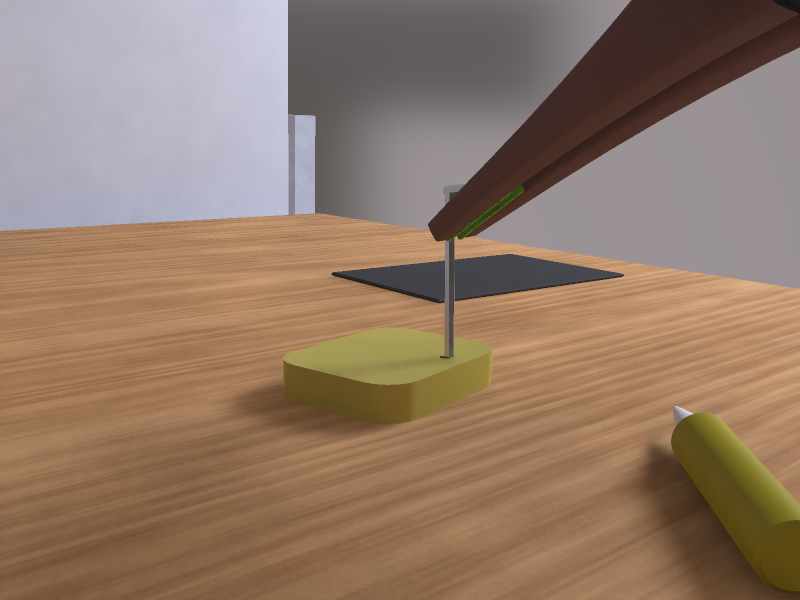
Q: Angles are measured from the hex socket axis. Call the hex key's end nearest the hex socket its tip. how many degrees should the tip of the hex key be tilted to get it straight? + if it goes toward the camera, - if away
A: -10°

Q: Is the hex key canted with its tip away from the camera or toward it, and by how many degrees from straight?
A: Tip toward the camera, 10°

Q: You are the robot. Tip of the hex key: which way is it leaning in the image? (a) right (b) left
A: a

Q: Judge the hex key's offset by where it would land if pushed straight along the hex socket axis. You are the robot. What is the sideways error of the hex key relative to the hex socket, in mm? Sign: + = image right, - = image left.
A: +1 mm

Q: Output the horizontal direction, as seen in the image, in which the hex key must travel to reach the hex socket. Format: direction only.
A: left
